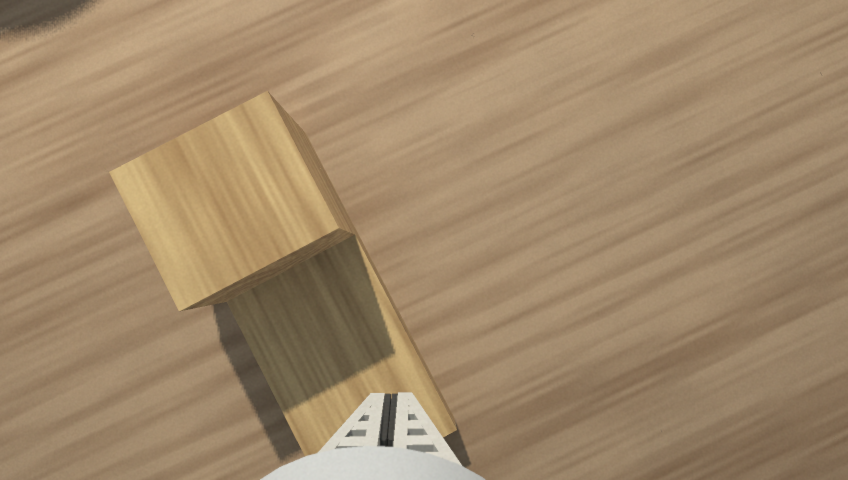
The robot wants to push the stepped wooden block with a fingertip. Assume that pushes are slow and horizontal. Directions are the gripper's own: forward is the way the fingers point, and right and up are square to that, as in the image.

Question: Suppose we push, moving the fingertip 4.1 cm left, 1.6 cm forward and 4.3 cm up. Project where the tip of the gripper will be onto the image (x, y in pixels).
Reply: (255, 250)

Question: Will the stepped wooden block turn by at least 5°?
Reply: No.
